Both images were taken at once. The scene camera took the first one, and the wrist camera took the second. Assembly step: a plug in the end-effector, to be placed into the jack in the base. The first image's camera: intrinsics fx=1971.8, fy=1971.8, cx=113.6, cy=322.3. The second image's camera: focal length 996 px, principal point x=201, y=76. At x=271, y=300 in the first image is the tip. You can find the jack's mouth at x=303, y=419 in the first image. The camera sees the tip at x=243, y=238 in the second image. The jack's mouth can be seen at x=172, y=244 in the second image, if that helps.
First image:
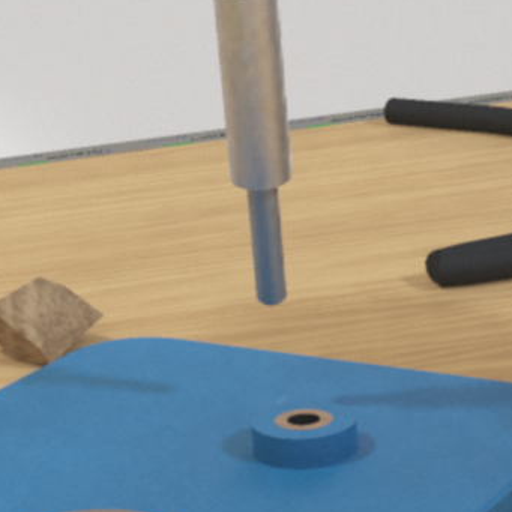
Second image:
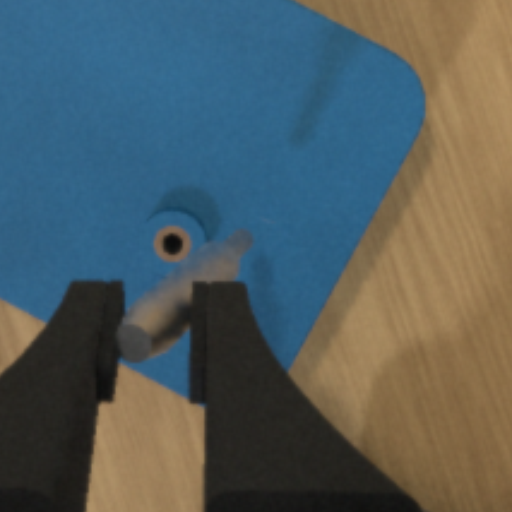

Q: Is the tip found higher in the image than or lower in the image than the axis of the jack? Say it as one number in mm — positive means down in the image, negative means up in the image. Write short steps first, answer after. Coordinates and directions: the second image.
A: Tip at x=243, y=238, jack at x=172, y=244
Gap along the axis ≈ 11.4 mm
Pushed straight in, it lands at x=245, y=224
Its miss has a component of 20.9 px up in the image
Scale that way ≈ 5.04 px/mm
Offset = 20.9 / 5.04 = 4.1 mm
Answer: -4.1
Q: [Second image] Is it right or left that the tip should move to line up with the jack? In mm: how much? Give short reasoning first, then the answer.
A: Tip at x=243, y=238, jack at x=172, y=244
Gap along the axis ≈ 11.4 mm
Pushed straight in, it lands at x=245, y=224
Its miss has a component of 73.4 px right
Scale that way ≈ 5.11 px/mm
Offset = 73.4 / 5.11 = 14.4 mm
Answer: 14.4 mm left
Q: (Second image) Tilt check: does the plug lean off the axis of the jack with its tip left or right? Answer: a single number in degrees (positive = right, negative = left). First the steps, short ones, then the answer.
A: Tip at x=243, y=238
50 mm back along its center line: x=152, y=325
If it were straight, that would be at x=229, y=329
The difference has a component of 78.3 px left
At about 7.42 px/mm, that's 78.3 / 7.42 = 10.6 mm
Its back end leans asin(10.6 / 50) = 12° that way, so its tip points right
Answer: +12
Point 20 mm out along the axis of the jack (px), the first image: x=293, y=267
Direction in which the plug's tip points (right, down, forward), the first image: [0.11, 0.86, 0.49]
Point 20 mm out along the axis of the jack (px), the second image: x=160, y=272
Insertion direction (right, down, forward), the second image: [0.08, -0.08, 0.99]
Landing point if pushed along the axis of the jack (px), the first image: x=277, y=382
